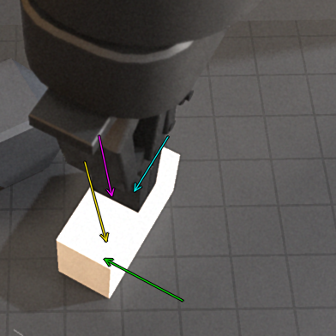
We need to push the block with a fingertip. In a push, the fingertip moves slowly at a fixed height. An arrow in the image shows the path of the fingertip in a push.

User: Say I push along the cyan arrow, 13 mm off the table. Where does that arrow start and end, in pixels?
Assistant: From (168, 136) to (134, 190)

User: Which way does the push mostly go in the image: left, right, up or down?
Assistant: down

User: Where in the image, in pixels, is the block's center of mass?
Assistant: (118, 213)

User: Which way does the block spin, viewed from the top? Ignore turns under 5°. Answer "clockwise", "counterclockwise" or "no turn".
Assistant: no turn
